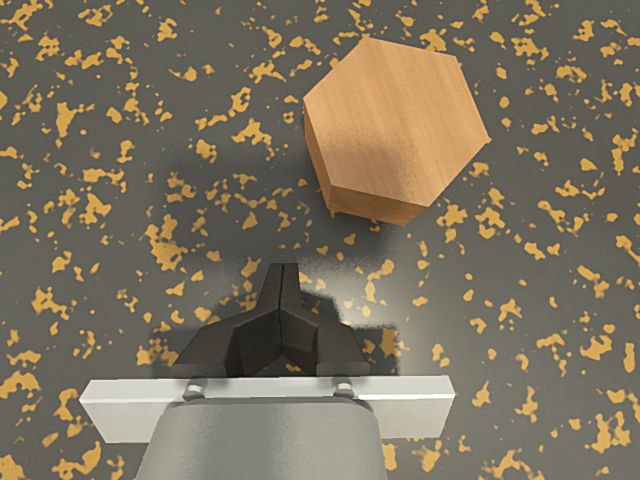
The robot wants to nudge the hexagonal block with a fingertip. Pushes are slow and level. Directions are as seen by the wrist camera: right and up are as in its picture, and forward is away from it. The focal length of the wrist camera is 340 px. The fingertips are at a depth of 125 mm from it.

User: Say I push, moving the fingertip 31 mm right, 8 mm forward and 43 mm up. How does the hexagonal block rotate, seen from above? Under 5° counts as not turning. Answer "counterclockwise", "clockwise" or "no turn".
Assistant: no turn

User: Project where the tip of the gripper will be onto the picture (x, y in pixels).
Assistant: (366, 173)

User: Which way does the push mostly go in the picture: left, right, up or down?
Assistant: up

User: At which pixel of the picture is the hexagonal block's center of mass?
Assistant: (386, 139)

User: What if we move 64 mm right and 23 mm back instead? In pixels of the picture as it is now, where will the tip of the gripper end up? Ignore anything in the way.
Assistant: (493, 298)
